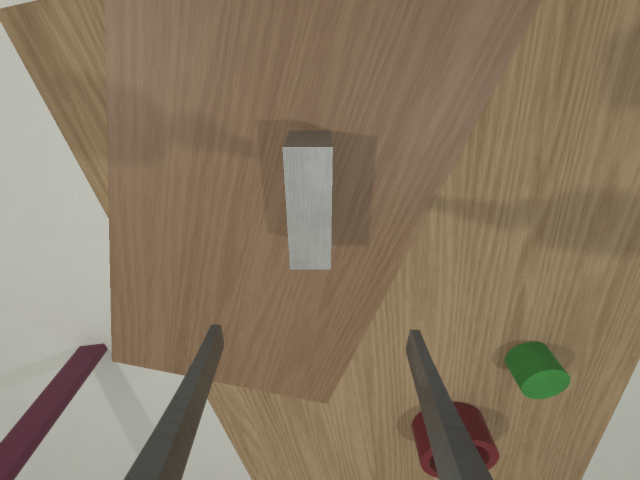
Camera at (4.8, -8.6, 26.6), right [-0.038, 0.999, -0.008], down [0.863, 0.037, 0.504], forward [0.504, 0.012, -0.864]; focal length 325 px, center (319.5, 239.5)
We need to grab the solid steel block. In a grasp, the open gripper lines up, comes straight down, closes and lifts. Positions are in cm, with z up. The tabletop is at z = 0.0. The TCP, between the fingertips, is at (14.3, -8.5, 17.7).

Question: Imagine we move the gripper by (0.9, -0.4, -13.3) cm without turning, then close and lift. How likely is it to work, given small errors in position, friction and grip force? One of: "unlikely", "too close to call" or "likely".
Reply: likely

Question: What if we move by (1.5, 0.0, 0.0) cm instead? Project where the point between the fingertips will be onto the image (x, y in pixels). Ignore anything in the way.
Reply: (314, 362)

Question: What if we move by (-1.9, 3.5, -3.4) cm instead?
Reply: (396, 250)
